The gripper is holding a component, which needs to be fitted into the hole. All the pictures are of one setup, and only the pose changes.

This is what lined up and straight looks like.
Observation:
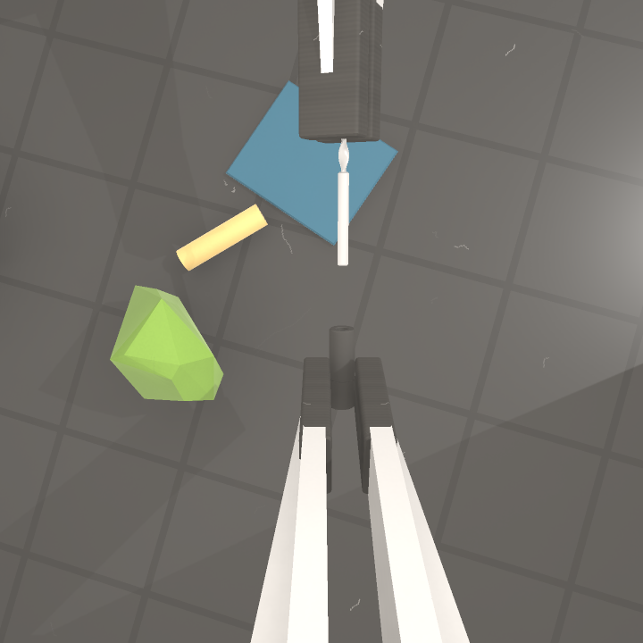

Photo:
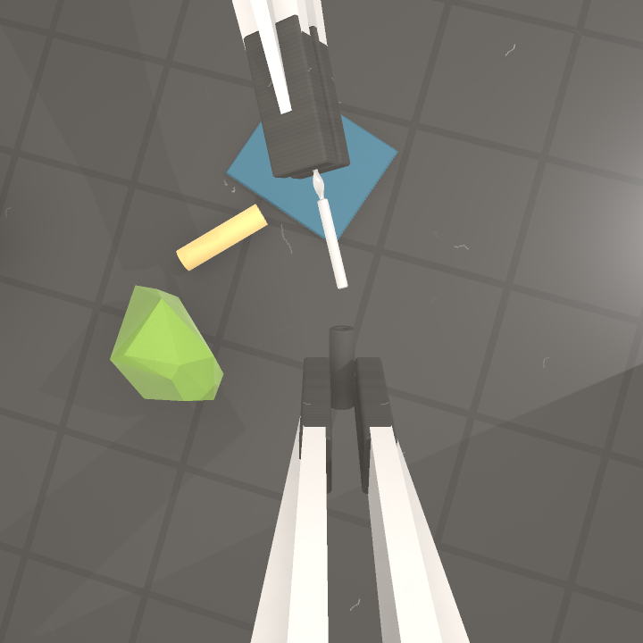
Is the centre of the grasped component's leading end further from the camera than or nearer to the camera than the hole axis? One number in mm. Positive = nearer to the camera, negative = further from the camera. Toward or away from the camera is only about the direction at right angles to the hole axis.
1

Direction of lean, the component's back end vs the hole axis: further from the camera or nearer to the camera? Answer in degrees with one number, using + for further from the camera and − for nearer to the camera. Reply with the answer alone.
9.5

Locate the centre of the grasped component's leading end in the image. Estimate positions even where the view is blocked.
[343, 288]

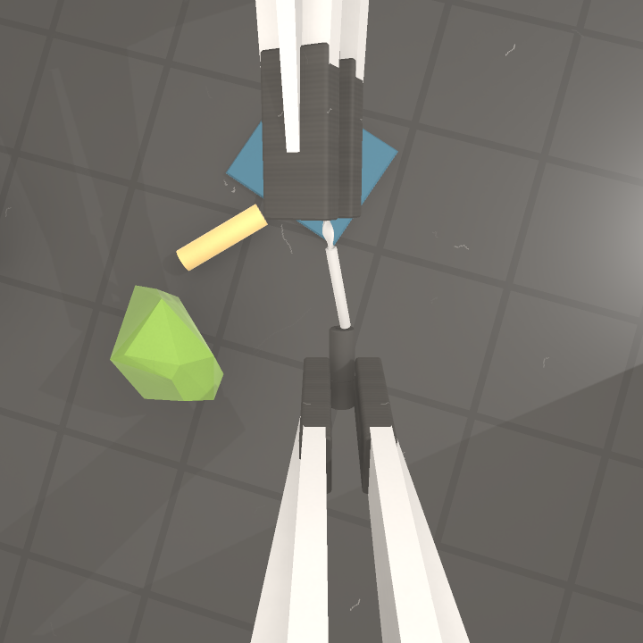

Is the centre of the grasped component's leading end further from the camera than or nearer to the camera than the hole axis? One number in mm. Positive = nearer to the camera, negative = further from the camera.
0

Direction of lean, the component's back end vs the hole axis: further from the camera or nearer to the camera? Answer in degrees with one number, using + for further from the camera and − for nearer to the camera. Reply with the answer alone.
-19.8

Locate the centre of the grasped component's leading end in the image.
[345, 326]

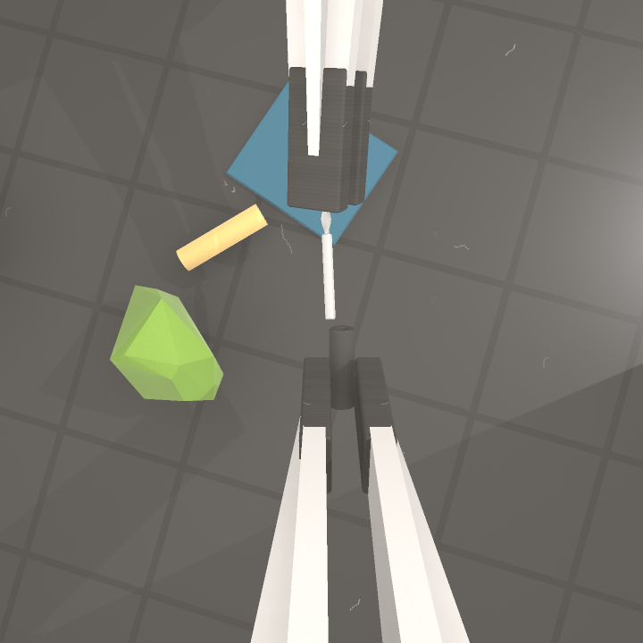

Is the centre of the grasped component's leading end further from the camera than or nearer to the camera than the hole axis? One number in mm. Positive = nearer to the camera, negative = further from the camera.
-6

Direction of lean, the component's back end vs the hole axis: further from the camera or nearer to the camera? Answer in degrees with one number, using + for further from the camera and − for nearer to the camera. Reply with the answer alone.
11.0

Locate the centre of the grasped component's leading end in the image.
[330, 319]

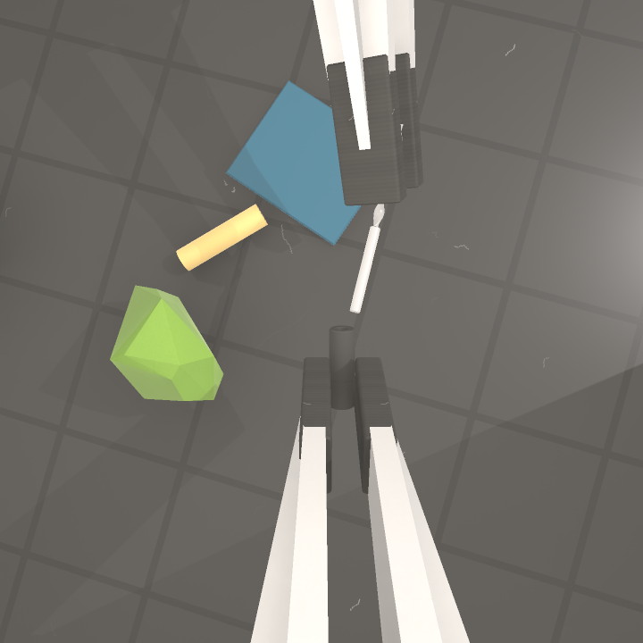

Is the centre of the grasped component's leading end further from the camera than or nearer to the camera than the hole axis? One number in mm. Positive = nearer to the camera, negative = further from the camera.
1

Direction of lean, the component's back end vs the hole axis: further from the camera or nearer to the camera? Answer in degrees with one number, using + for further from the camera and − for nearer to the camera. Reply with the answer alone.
18.2

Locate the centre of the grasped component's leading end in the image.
[354, 312]

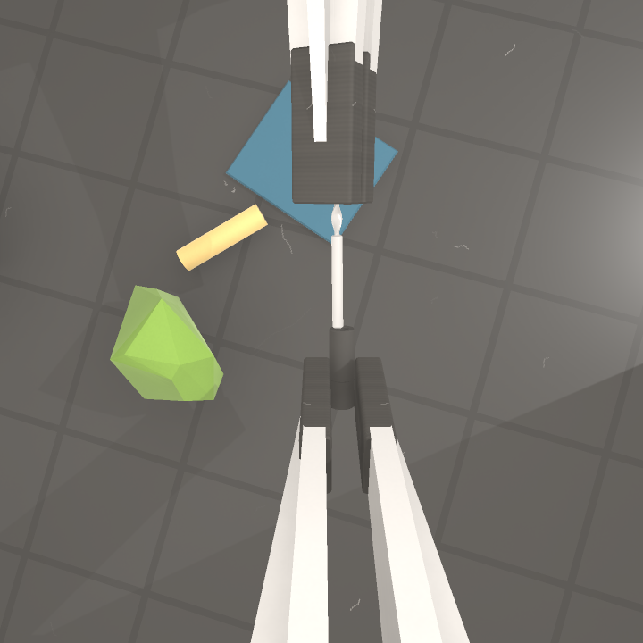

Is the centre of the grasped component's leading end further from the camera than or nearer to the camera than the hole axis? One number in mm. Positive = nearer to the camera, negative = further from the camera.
6

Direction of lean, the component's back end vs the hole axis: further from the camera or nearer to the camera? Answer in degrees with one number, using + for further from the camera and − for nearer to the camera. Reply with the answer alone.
2.3

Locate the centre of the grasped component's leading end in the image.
[337, 327]

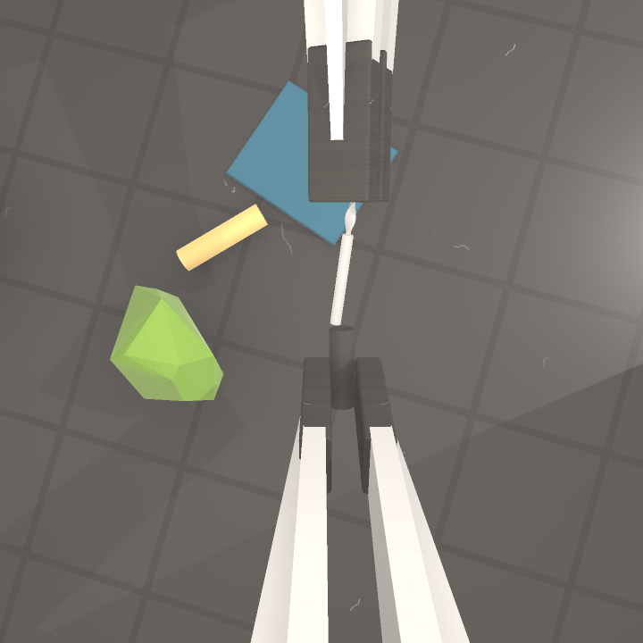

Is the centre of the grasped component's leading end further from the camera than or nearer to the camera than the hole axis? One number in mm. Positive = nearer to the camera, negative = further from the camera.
4

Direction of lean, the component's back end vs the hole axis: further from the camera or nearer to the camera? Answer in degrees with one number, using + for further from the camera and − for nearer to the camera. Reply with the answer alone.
-0.5

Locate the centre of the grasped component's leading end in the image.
[335, 324]

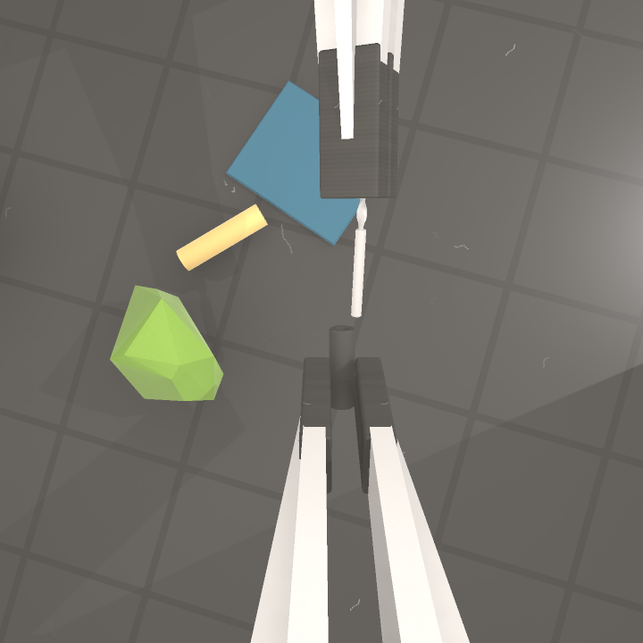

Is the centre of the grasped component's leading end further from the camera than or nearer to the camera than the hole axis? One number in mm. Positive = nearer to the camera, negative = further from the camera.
-3

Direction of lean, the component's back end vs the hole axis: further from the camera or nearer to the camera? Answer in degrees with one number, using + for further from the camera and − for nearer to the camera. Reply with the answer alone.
-1.0

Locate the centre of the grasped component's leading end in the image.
[356, 316]
